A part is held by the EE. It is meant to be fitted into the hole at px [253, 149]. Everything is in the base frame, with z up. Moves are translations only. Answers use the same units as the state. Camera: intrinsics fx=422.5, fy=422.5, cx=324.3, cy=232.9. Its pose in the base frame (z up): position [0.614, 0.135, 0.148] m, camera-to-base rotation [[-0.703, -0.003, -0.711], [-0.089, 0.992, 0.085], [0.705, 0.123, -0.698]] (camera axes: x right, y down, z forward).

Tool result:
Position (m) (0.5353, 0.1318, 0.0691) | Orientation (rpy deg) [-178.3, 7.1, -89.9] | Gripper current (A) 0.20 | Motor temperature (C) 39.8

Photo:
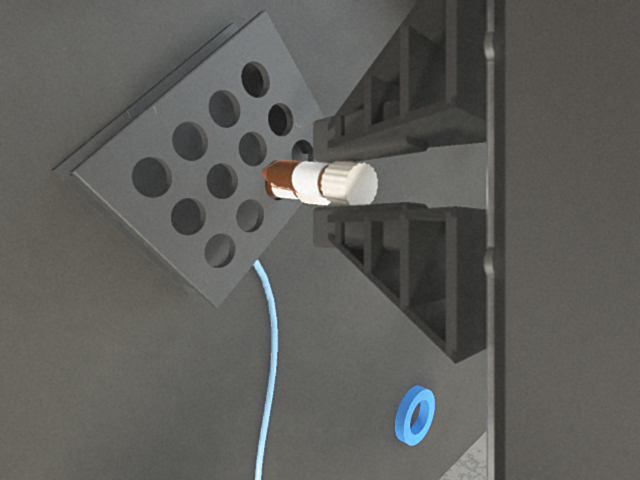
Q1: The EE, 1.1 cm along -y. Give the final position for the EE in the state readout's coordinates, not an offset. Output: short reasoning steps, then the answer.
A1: Now at (0.5353, 0.1318, 0.0691)
Move by (0.0000, -0.0110, 0.0000)
x: 0.5353 + 0.0000 = 0.5353
y: 0.1318 - 0.0110 = 0.1208
z: 0.0691 + 0.0000 = 0.0691
Answer: (0.5353, 0.1208, 0.0691)
